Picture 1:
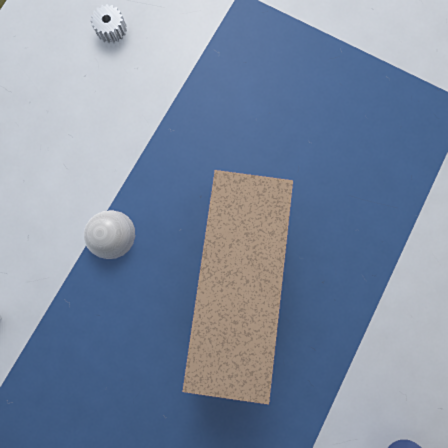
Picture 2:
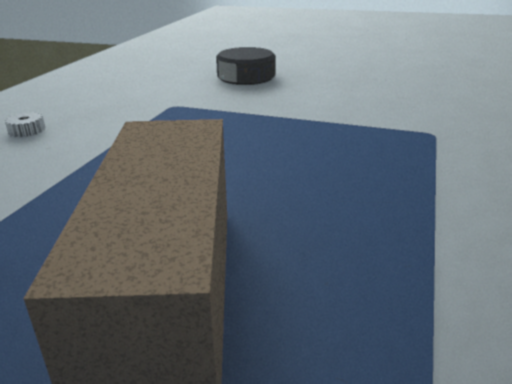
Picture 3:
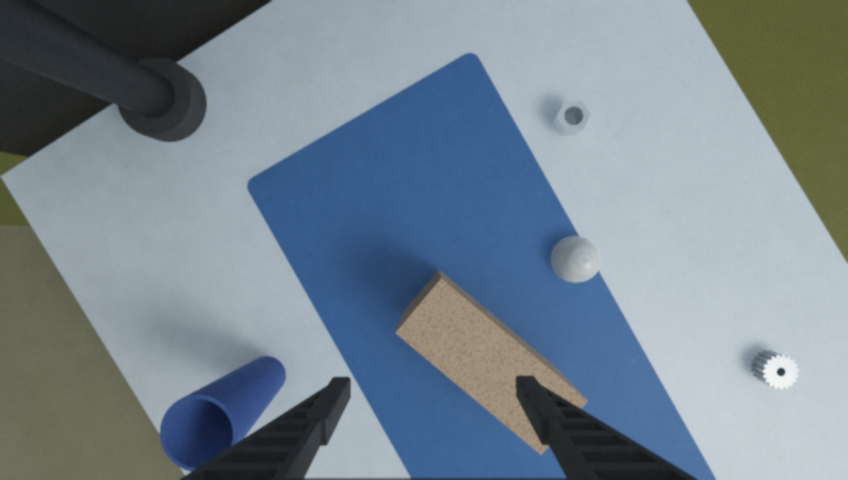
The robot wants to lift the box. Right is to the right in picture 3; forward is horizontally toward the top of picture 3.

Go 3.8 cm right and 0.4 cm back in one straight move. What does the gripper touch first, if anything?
Nothing
